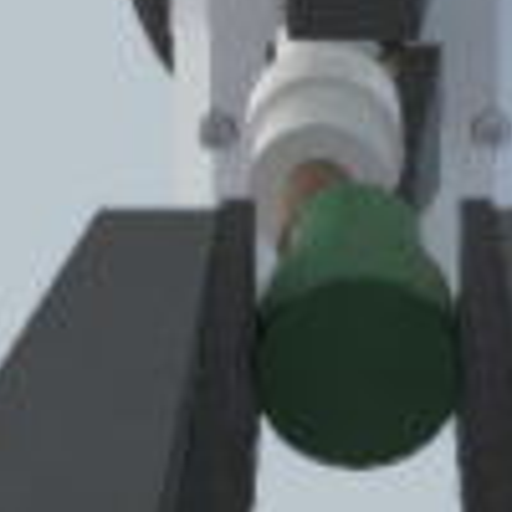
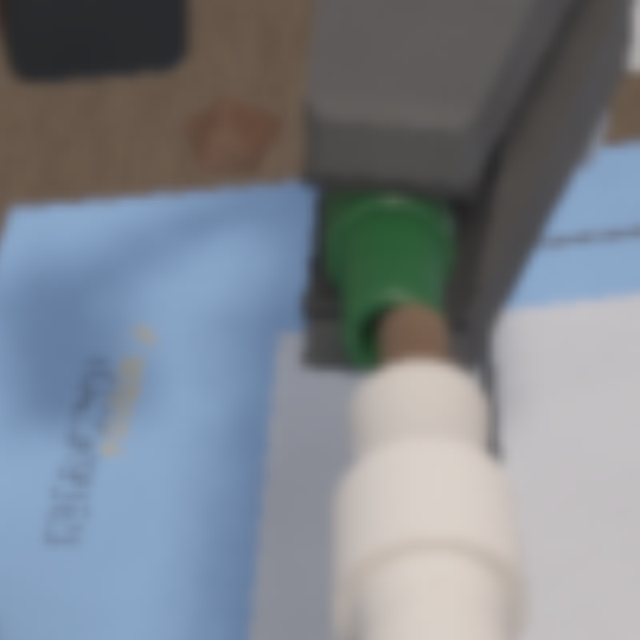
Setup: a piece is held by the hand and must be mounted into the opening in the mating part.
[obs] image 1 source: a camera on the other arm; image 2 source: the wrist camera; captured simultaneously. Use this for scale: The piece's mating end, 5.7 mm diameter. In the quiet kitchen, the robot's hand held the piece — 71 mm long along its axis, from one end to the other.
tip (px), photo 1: (315, 248)
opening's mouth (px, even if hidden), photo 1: (357, 243)
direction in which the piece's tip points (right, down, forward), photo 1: [0.00, 0.28, -0.96]
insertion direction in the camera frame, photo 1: [0.00, 0.28, -0.96]
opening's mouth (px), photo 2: (393, 339)
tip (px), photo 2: (413, 331)
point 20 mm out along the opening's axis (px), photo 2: (399, 472)
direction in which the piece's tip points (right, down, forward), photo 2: [0.01, -0.30, 0.95]
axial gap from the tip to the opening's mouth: 0.004 m
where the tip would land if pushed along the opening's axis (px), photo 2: (411, 310)
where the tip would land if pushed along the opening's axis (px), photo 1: (314, 264)
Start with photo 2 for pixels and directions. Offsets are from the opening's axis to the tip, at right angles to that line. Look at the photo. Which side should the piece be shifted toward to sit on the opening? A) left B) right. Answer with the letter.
A
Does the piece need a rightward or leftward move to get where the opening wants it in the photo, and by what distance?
Leftward, 2 mm
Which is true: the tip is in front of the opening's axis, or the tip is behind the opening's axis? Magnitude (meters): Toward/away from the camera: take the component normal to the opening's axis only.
0.003 m in front
